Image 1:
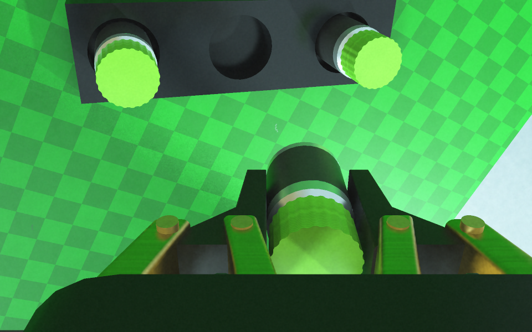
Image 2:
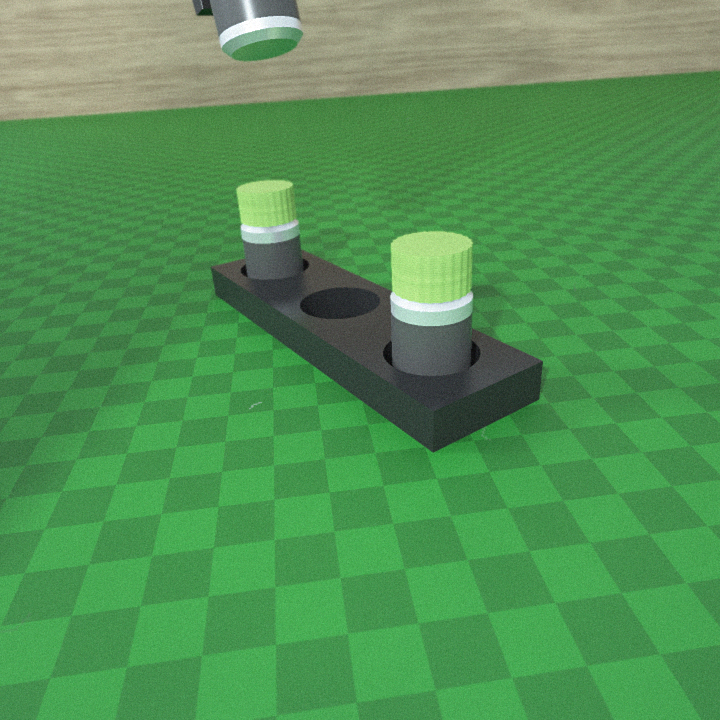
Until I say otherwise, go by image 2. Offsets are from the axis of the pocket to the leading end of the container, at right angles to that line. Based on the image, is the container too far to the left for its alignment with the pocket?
Yes
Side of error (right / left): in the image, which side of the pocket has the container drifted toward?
Left
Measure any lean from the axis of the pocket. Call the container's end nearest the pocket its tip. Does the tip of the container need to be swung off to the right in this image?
No.
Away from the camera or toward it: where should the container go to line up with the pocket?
Away from it
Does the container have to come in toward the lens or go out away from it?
out
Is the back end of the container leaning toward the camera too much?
No
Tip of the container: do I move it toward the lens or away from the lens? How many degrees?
Away from the lens, 15°
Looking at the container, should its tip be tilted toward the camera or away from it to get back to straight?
away
